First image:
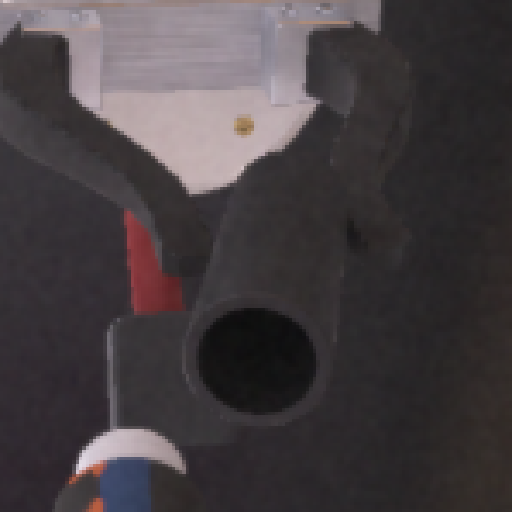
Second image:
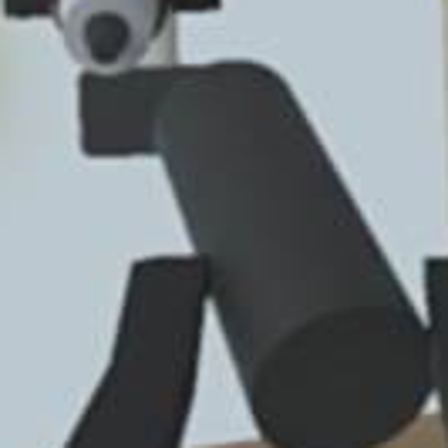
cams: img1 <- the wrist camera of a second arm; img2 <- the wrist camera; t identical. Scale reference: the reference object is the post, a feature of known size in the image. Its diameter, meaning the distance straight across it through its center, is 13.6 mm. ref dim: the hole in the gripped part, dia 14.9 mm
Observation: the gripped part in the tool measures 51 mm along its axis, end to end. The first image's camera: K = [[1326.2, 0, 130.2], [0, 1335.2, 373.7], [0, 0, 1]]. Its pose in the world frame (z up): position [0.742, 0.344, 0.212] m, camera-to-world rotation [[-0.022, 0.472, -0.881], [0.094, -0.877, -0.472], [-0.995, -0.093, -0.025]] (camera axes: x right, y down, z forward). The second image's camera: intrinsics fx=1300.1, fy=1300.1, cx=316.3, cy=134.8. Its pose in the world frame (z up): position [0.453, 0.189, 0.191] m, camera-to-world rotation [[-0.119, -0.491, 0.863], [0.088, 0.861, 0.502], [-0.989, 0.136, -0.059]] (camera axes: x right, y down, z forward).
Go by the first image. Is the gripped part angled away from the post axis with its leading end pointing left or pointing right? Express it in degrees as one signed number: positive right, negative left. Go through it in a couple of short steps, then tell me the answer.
Leading end at (256, 362)
50 mm back along its center line: (288, 209)
If it were straight, that would be at (229, 212)
The difference has a component of 58.8 px right
At about 6.44 px/mm, that's 58.8 / 6.44 = 9.1 mm
Its rear end leans asin(9.1 / 50) = 10° that way, so its leading end points left
=> -10
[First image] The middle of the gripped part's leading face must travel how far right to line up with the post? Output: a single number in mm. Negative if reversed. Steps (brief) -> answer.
Leading end at (256, 362), post at (130, 447)
Gap along the axis ≈ 13.0 mm
Pushed straight on, it lands at (265, 415)
Its miss has a component of 137.5 px right
Scale that way ≈ 8.69 px/mm
Offset = 137.5 / 8.69 = 15.8 mm
=> -15.8
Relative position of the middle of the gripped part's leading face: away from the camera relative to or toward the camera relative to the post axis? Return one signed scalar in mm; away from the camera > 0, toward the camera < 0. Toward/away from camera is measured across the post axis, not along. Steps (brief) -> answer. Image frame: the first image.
Leading end at (256, 362), post at (130, 447)
Gap along the axis ≈ 13.0 mm
Pushed straight on, it lands at (265, 415)
Its miss has a component of 20.7 px toward the camera
Scale that way ≈ 7.5 px/mm
Offset = 20.7 / 7.5 = 2.8 mm
=> -2.8
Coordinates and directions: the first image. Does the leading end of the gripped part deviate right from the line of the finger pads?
no
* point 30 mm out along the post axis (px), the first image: (130, 331)
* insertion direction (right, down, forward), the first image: [0.00, 0.47, -0.88]
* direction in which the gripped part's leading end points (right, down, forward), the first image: [-0.18, 0.48, -0.86]
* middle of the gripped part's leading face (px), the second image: (226, 123)
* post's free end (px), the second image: (105, 52)
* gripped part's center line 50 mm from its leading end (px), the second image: (343, 378)
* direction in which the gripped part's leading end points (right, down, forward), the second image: [-0.28, -0.49, 0.83]
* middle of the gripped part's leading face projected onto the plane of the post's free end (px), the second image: (223, 76)
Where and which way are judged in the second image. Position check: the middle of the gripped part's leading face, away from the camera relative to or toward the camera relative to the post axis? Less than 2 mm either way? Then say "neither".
away
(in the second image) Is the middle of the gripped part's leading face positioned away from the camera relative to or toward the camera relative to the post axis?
away
